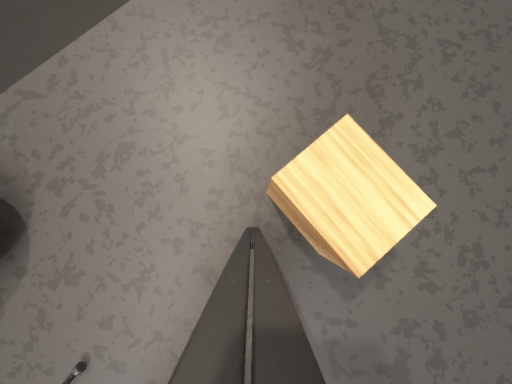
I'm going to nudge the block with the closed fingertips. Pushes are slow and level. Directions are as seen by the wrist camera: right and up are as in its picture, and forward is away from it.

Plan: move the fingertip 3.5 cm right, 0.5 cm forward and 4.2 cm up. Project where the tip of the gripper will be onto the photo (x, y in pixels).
(302, 169)

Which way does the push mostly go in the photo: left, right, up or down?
up

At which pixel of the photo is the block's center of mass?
(330, 197)

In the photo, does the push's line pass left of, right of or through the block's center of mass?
Left of it

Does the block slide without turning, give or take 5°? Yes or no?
No

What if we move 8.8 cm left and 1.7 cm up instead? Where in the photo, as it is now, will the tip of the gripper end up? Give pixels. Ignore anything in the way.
(124, 205)

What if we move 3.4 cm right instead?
(303, 230)

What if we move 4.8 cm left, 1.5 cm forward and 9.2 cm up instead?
(190, 105)

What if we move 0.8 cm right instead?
(264, 230)

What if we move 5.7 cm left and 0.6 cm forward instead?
(172, 228)

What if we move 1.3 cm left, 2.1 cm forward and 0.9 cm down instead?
(236, 236)
